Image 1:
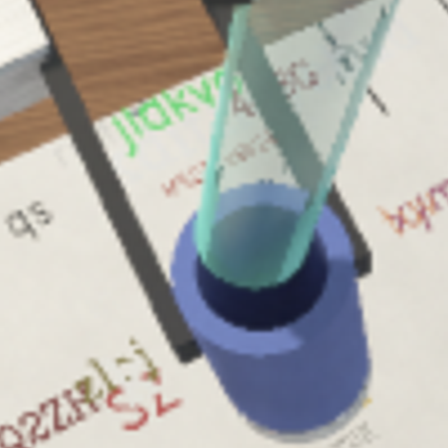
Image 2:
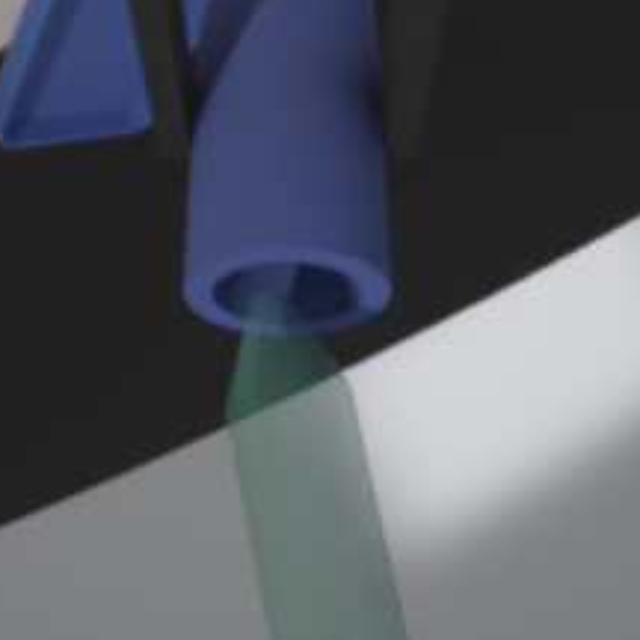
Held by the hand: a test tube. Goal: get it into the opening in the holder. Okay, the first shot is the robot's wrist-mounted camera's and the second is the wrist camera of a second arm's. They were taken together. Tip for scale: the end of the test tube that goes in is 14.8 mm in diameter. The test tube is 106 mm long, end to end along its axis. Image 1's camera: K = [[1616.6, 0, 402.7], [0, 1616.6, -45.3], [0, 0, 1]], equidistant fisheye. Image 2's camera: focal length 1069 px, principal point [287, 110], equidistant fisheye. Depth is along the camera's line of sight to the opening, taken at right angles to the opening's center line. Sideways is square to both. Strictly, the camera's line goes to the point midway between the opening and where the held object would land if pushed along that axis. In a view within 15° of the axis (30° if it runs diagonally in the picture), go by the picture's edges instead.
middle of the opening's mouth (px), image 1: [261, 267]
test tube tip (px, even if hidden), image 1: [242, 267]
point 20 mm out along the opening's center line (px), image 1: [244, 216]
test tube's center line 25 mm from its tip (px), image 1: [260, 200]
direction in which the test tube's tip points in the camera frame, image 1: [-0.18, 0.50, 0.85]
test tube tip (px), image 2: [267, 296]
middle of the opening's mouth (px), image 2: [287, 295]
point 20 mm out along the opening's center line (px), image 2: [287, 454]
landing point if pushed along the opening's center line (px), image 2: [267, 292]
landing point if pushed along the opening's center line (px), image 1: [243, 268]
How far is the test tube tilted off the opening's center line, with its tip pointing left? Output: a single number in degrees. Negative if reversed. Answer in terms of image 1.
12
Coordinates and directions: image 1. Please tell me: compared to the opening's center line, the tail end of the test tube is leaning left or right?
right
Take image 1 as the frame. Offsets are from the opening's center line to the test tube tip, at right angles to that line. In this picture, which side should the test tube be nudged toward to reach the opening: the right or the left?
It should be nudged toward the right.
